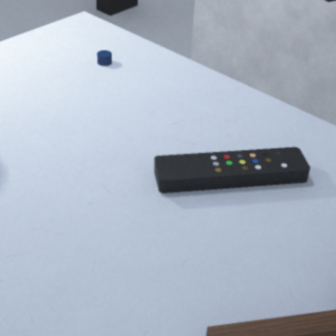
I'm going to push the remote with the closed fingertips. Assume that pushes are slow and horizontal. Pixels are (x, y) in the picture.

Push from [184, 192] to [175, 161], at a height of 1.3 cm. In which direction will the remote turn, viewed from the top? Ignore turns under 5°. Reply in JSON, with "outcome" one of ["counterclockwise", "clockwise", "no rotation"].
{"outcome": "clockwise"}
